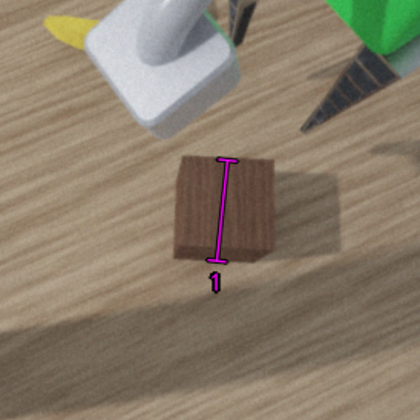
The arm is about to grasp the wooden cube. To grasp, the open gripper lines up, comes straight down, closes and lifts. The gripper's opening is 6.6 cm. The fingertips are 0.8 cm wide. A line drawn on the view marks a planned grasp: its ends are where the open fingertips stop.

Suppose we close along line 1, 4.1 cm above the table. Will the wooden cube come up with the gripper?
Yes.
